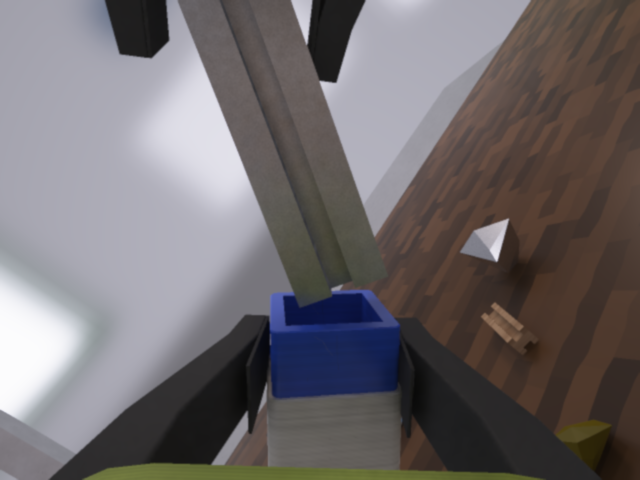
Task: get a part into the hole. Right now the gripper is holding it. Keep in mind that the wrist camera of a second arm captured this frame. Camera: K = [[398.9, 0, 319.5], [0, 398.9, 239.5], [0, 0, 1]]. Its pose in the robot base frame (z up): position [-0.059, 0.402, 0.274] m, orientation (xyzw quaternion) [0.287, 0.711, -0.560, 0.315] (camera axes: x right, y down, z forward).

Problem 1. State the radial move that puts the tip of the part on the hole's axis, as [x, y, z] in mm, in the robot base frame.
[3.0, 5.0, 4.0]
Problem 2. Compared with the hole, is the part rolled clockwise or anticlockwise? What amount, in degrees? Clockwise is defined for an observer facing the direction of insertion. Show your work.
Across its tip, its midline runs from (302, 293) to (381, 265)
Matched to the hole, that would run from (302, 294) to (380, 263)
So it's rolled about 7° clockwise
=> Clockwise, 7 deg
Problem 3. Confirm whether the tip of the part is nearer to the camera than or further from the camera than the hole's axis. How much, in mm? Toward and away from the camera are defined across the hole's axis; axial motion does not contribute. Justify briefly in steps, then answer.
Tip at (341, 279), hole at (328, 307)
Gap along the axis ≈ 8.7 mm
Pushed straight in, it lands at (341, 302)
Its miss has a component of 5.0 px further from the camera
Scale that way ≈ 0.92 px/mm
Offset = 5.0 / 0.92 = 5.4 mm
=> Further, 5.4 mm
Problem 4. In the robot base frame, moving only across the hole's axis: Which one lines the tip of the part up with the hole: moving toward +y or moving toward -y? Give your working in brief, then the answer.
Move to the right ≈ -4.5 mm, along [-0.64, 0.09, -0.77]
Move further from the camera ≈ -5.4 mm, along [-0.02, -0.99, -0.10]
y: -4.5 × 0.09 + -5.4 × -0.99 = 4.9 mm
=> +y
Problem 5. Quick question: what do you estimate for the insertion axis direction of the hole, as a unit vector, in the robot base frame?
[0.77, 0.05, -0.63]
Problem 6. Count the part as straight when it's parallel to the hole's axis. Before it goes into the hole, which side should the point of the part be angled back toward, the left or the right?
It should be angled back toward the left.
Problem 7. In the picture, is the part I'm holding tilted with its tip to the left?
No
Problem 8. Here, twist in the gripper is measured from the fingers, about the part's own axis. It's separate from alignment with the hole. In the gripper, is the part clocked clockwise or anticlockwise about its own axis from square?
Clockwise
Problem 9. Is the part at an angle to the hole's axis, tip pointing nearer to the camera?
No
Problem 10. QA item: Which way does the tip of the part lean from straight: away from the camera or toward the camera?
The tip leans 2° away from the camera.
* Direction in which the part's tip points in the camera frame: [0.35, 0.92, 0.17]
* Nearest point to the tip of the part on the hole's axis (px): (328, 283)
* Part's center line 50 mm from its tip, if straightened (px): (342, 134)
